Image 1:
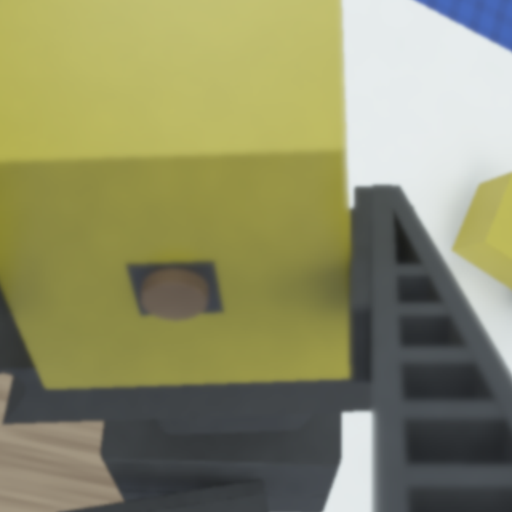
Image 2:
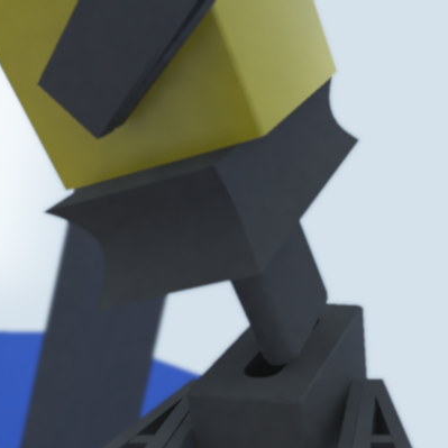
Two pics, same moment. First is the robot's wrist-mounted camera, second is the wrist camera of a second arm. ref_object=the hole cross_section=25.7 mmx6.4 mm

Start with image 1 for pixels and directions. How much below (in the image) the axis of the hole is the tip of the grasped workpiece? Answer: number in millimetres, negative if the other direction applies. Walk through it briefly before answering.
Tip at (234, 416), hole at (225, 403)
Gap along the axis ≈ 2.4 mm
Pushed straight in, it lands at (234, 420)
Its miss has a component of 16.7 px down in the image
Scale that way ≈ 6.2 px/mm
Offset = 16.7 / 6.2 = 2.7 mm
So: 2.7
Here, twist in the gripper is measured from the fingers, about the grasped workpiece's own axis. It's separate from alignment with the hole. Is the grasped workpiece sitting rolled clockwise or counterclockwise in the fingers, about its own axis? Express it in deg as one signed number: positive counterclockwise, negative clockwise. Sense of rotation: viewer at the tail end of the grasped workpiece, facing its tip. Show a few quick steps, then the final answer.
Across its tip, its midline runs from (161, 419) to (307, 414)
Square in the fingers, that would run from (161, 416) to (307, 416)
So it's rolled about 2° counterclockwise
So: 2
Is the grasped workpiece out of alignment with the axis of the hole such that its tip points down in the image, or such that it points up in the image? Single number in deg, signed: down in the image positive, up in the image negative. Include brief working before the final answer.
Tip at (234, 416)
50 mm back along its center line: (195, 221)
If it were straight, that would be at (230, 310)
The difference has a component of 93.5 px up in the image
At about 7.61 px/mm, that's 93.5 / 7.61 = 12.3 mm
Its tail end leans asin(12.3 / 50) = 14° that way, so its tip points down in the image
So: 14
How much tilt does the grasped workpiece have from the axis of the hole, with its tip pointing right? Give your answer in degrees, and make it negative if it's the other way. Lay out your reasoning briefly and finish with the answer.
Tip at (234, 416)
50 mm back along its center line: (195, 221)
If it were straight, that would be at (230, 310)
The difference has a component of 42.3 px left
At about 8.15 px/mm, that's 42.3 / 8.15 = 5.2 mm
Its tail end leans asin(5.2 / 50) = 6° that way, so its tip points right
So: 6
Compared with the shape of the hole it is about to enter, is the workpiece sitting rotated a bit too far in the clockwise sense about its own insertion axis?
No
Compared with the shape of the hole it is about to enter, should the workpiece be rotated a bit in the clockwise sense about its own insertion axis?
Yes
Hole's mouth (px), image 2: (284, 343)
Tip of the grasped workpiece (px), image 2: (300, 328)
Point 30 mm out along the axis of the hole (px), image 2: (265, 172)
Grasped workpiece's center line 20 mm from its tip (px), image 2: (256, 223)
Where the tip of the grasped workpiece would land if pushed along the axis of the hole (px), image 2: (301, 340)
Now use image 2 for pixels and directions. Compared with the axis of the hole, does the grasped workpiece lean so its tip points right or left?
Right
